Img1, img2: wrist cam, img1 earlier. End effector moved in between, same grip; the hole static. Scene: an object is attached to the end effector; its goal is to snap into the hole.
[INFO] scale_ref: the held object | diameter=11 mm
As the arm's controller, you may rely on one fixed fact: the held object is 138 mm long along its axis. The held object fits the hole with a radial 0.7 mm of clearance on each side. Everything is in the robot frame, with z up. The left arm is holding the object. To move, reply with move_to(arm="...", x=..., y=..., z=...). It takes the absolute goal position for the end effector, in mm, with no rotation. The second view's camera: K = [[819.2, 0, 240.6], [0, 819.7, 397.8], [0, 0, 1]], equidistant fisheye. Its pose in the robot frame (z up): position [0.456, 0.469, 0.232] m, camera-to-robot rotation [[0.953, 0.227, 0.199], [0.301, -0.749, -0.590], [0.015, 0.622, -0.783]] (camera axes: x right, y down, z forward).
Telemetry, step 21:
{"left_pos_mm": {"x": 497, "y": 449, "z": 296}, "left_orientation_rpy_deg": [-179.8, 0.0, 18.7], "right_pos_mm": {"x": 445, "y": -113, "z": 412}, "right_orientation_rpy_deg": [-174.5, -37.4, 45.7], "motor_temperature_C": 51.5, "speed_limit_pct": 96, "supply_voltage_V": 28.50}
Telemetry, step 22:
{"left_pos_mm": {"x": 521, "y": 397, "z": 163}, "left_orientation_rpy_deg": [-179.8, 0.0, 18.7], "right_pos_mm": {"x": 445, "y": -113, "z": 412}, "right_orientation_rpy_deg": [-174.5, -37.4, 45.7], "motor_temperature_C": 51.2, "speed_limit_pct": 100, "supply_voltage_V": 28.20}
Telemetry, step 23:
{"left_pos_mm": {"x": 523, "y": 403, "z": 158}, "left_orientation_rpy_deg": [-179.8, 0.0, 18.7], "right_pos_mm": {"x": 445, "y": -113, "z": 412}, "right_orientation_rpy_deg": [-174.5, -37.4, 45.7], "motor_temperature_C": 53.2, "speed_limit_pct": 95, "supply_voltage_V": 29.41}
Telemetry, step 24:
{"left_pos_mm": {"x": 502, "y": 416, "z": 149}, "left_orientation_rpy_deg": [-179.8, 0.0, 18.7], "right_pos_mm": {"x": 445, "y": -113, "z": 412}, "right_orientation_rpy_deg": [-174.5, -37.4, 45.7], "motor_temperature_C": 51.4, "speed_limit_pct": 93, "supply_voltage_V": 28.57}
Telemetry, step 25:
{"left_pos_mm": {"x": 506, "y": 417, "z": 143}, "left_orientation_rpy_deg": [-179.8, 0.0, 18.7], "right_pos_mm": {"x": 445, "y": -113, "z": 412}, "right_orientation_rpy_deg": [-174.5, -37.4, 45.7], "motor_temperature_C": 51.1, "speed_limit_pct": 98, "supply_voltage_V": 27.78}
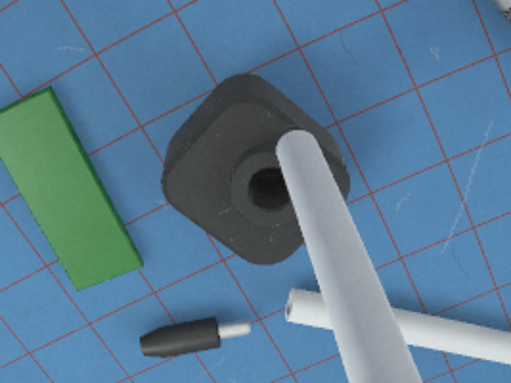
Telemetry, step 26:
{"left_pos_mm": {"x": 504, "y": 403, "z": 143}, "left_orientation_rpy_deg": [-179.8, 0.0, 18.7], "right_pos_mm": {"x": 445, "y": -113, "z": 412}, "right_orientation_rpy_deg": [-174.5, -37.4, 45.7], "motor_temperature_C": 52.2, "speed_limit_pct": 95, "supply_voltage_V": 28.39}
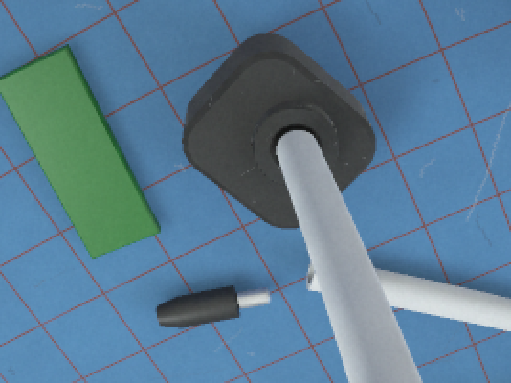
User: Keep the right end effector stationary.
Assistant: move_to(arm="right", x=445, y=-113, z=412)
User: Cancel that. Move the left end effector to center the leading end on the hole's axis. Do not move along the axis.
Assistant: move_to(arm="left", x=504, y=403, z=143)
